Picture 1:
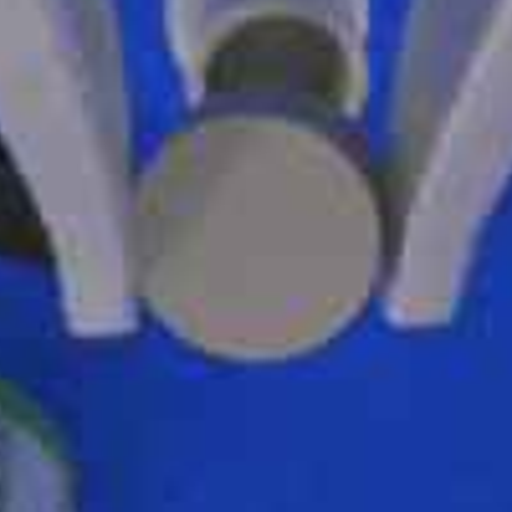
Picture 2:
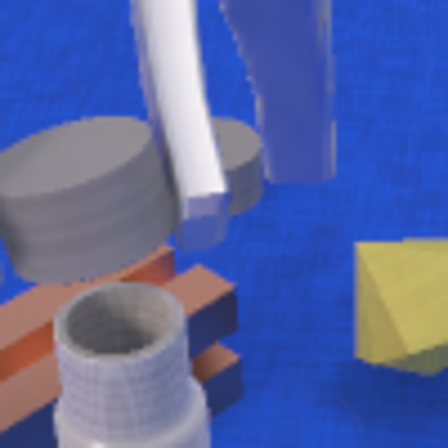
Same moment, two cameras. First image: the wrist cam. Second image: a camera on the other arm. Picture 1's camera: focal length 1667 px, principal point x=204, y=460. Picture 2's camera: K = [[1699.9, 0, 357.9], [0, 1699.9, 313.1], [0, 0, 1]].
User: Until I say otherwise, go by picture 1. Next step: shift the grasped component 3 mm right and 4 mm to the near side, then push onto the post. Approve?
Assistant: Not yet. Swing the grasped component's rear end 8° right and 14° to the far side, pivoting on its leading end. Then make that move, and guide it straight on.
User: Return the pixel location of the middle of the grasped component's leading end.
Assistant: x=267, y=200
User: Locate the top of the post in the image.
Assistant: x=277, y=85
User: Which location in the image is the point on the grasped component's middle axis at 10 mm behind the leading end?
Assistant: x=256, y=229
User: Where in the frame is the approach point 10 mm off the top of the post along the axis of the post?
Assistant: x=283, y=125
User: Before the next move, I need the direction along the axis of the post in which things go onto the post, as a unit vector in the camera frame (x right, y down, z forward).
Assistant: [-0.03, -0.61, 0.79]
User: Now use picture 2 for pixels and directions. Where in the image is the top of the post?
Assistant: x=118, y=319
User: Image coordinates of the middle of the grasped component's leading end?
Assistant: x=95, y=241
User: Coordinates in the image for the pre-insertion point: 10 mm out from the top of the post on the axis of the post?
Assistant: x=111, y=267
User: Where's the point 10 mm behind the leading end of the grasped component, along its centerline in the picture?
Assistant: x=74, y=179
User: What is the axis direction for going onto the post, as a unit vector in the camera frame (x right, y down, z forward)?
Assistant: [0.01, 0.78, 0.63]
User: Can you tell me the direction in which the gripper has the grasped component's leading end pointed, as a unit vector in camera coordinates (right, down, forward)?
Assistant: [0.22, 0.85, 0.48]
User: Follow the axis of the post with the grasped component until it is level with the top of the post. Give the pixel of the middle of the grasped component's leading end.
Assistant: x=109, y=339
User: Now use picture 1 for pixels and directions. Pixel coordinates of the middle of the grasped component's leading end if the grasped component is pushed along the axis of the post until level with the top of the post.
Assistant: x=257, y=121
